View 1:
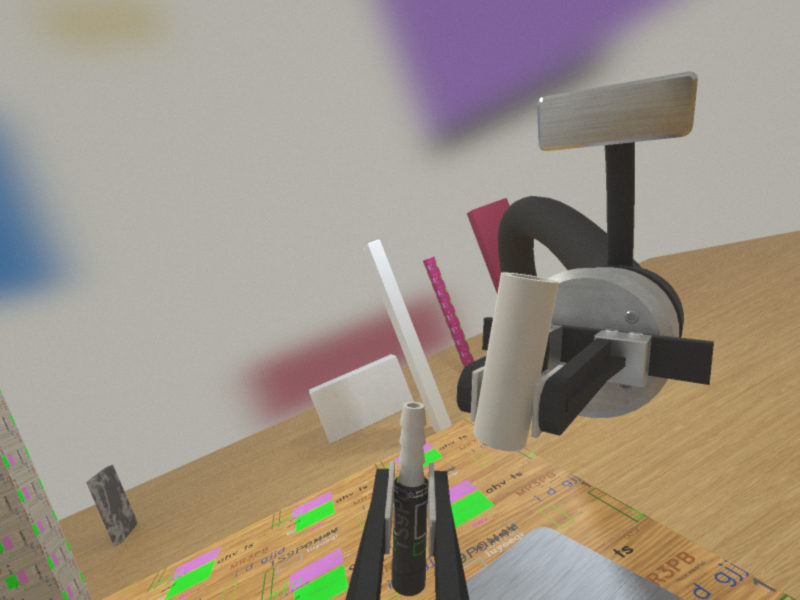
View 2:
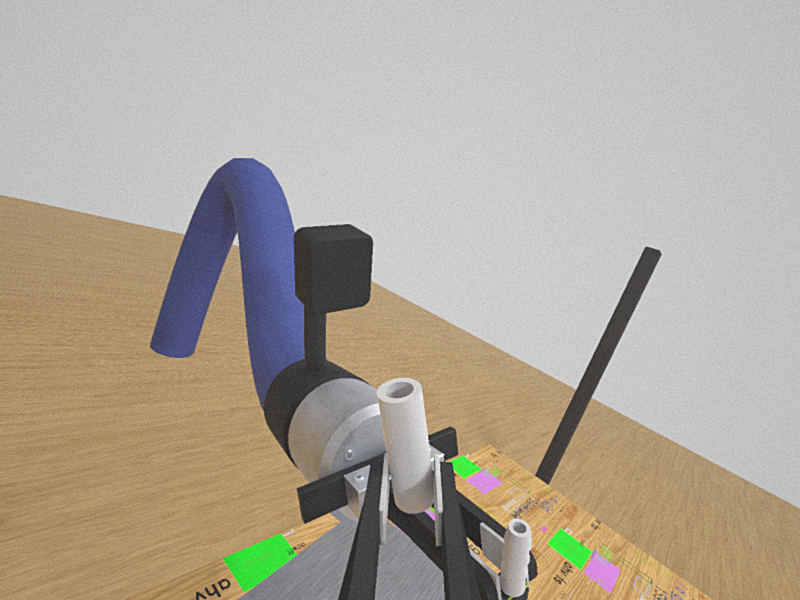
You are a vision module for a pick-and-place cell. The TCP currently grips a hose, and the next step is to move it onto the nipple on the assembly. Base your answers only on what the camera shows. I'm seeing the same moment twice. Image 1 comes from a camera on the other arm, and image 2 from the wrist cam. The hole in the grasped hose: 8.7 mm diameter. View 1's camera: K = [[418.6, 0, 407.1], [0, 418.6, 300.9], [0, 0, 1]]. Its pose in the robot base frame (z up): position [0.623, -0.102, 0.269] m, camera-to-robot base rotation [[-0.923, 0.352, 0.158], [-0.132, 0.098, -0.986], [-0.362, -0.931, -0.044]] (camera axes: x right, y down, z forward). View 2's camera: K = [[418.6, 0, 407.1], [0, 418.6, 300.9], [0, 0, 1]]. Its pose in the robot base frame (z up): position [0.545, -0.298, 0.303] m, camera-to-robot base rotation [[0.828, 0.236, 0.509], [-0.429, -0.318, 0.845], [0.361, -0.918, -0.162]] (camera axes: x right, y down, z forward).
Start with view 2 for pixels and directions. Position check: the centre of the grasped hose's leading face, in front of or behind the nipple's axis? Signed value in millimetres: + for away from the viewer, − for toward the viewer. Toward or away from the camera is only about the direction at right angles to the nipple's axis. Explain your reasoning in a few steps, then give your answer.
View 2: leading end at (415,497), nipple at (519,527)
View 1: leading end at (499,437), nipple at (413,405)
Let g be the gap along the axis, d the offset away from view 2's camera, and s the offset to the right in view 2
s ≈ -32.7 mm
In view 2 it looks -0.1 mm out along the axis: 0.68 g + 0.72 d + 0.12 s = -0.1
In view 1 it looks -7.1 mm out along the axis: 0.94 g - 0.25 d + 0.23 s = -7.1
Solving: g = 1.5 mm, d = 3.9 mm
=> 3.9

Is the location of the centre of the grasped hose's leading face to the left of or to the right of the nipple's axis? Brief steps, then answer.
Leading end at (415,497), nipple at (519,527)
Gap along the axis ≈ 1.4 mm
Pushed straight on, it lands at (415,500)
Its miss has a component of 106.5 px to the left
Scale that way ≈ 3.25 px/mm
Offset = 106.5 / 3.25 = 32.8 mm
=> Left
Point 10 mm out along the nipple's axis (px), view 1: (414,373)
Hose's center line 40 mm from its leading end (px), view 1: (529,279)
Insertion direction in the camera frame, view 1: [-0.03, 0.99, 0.10]
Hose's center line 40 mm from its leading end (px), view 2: (399,391)
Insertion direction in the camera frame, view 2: [-0.01, 0.94, 0.35]
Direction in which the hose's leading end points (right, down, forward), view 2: [0.12, 0.93, 0.34]
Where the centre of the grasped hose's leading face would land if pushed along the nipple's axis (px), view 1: (499,443)
